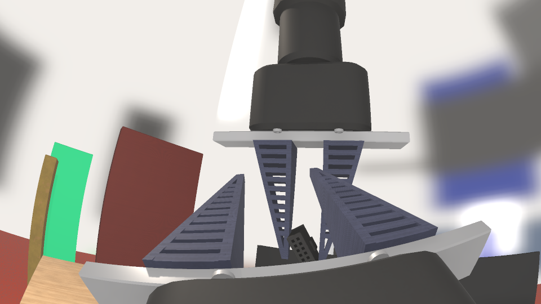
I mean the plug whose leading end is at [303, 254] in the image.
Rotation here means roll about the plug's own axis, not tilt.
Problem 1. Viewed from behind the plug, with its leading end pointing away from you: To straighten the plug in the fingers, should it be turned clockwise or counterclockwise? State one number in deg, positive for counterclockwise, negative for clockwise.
30.2

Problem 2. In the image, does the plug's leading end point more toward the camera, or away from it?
toward

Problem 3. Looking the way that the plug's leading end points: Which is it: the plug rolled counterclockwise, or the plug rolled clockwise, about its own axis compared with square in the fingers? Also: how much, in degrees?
30.2° clockwise
